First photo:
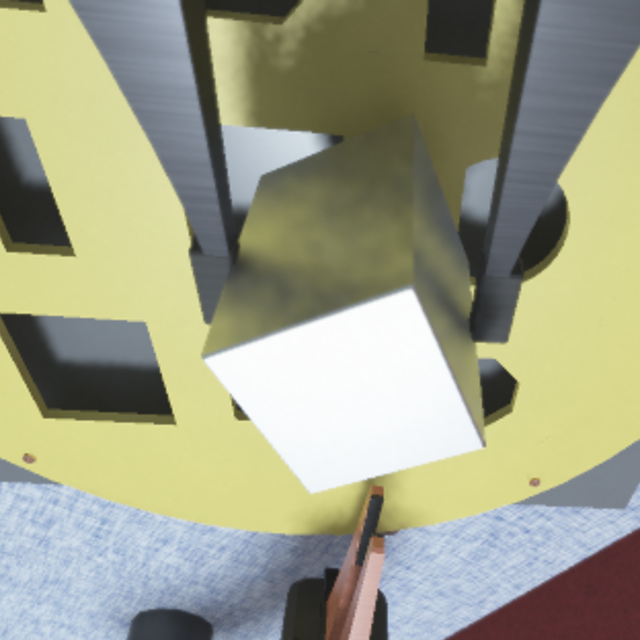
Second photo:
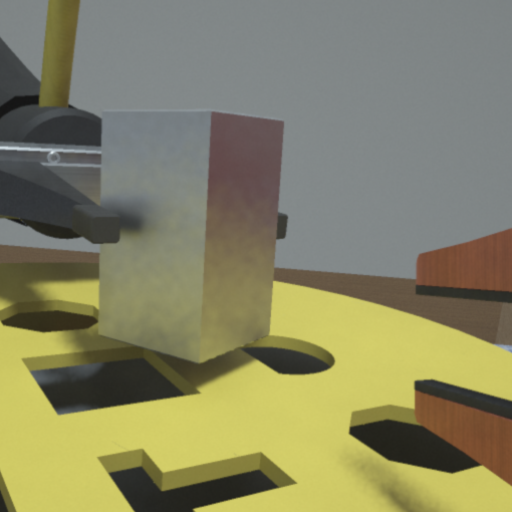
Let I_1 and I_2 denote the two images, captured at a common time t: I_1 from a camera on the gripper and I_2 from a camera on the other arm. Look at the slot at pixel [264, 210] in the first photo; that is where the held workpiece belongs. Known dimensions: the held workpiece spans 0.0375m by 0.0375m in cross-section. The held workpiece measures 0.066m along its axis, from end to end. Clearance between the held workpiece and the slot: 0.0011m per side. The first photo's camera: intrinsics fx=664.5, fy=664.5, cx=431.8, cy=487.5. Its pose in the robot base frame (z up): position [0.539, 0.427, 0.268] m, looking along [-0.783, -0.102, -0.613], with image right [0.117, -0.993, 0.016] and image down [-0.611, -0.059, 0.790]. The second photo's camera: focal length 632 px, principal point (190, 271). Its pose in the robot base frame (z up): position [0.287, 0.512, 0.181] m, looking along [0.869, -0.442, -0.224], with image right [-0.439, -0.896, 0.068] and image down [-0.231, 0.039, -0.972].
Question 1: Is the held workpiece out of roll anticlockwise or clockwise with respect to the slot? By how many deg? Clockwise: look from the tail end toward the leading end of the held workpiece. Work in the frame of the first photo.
anticlockwise, 26°
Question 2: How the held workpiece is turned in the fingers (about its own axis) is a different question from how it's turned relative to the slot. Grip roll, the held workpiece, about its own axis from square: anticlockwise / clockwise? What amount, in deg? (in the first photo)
anticlockwise, 26°
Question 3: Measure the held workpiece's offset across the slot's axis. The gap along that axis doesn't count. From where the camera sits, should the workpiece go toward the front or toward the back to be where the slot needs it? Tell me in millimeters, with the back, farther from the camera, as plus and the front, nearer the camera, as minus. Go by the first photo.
+9.2 mm
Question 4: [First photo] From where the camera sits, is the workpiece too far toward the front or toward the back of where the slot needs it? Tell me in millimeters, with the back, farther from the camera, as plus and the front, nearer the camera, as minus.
-9.2 mm
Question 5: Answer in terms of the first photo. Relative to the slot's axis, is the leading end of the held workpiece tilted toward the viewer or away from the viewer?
away
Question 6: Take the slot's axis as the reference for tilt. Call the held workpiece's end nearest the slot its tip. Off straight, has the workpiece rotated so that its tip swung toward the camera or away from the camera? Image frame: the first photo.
Away from the camera
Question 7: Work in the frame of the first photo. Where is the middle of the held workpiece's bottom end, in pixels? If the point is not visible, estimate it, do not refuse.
(370, 219)
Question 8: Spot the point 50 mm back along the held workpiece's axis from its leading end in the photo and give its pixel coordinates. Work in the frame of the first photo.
(358, 349)
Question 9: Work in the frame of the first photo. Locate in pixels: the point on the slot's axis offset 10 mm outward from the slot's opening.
(258, 232)
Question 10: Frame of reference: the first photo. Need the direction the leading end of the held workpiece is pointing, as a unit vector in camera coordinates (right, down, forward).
[-0.02, -0.76, 0.65]
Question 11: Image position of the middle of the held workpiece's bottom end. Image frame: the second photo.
(185, 336)
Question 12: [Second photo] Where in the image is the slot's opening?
(107, 375)
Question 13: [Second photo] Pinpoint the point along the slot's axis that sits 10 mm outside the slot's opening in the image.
(108, 341)
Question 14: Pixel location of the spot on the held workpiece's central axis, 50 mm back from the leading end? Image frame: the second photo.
(192, 171)
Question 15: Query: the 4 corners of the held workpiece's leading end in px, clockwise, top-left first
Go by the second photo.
(100, 336), (175, 314), (267, 336), (198, 364)
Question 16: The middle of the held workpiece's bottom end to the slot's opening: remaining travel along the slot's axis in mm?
7.7 mm
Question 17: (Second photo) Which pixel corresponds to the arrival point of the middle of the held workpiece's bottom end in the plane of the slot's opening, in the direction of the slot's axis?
(184, 359)
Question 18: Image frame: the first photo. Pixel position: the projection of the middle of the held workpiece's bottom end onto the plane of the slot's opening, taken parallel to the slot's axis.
(371, 203)
